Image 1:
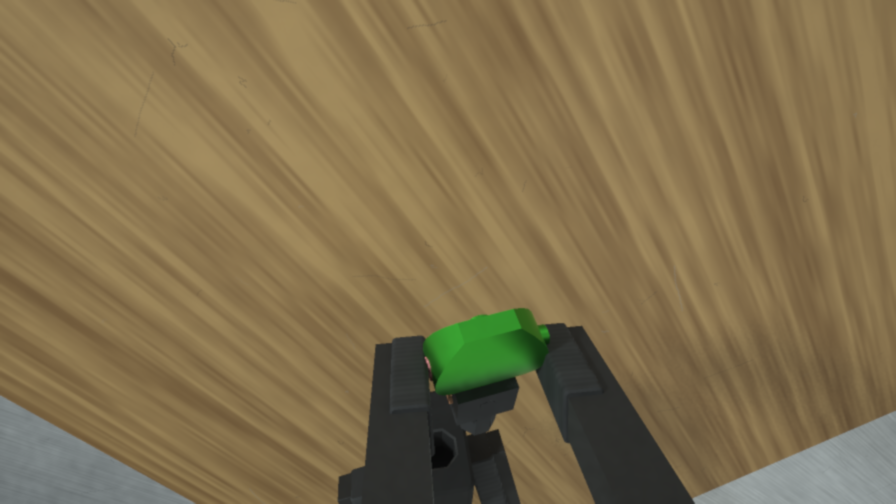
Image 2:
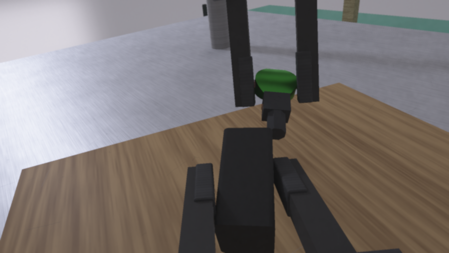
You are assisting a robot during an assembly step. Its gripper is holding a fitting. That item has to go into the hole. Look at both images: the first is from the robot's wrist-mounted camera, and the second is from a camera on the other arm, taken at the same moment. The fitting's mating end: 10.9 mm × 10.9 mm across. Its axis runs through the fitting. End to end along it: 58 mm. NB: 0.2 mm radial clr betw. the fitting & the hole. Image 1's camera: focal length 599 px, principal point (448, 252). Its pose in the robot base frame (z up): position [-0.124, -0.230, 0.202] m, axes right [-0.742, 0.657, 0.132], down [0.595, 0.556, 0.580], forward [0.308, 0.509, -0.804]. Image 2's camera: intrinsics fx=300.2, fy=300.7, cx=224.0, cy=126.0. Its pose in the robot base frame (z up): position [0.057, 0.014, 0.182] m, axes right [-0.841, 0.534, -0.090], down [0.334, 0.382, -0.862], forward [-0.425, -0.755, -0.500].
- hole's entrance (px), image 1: (437, 449)

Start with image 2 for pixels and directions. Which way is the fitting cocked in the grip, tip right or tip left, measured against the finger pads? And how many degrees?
1° left

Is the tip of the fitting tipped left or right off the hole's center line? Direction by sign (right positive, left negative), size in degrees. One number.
-1
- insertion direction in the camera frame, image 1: [0.00, 0.59, 0.81]
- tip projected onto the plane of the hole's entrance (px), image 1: (474, 428)
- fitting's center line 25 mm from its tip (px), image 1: (480, 384)
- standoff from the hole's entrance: 9.8 mm
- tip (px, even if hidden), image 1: (475, 417)
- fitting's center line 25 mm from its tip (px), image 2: (275, 104)
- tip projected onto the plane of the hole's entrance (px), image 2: (276, 147)
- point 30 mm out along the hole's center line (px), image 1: (435, 412)
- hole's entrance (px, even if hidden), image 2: (254, 142)

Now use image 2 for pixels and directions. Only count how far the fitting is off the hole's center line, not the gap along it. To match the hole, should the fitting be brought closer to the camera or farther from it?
Closer

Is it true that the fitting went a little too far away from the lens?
Yes
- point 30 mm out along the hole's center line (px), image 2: (255, 105)

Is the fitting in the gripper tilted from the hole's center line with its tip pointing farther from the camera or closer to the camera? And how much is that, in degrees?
1° farther

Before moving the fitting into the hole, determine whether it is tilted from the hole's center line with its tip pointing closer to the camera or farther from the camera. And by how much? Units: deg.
1° farther
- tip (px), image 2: (276, 134)
